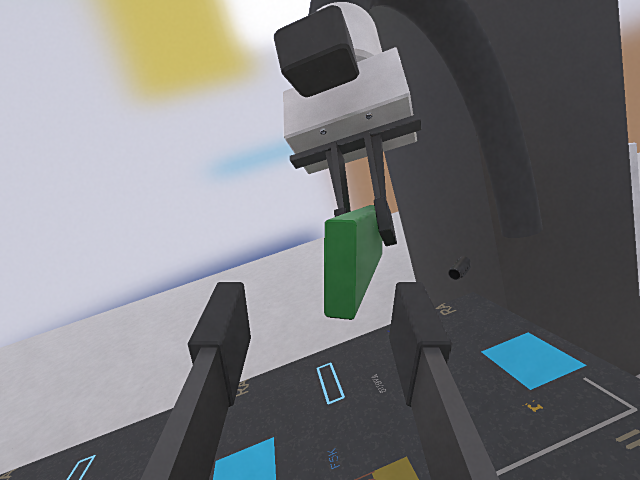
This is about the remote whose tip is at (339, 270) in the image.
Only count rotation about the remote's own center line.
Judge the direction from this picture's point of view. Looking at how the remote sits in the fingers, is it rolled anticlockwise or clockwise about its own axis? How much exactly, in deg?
Clockwise, 15 degrees

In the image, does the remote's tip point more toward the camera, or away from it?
Toward
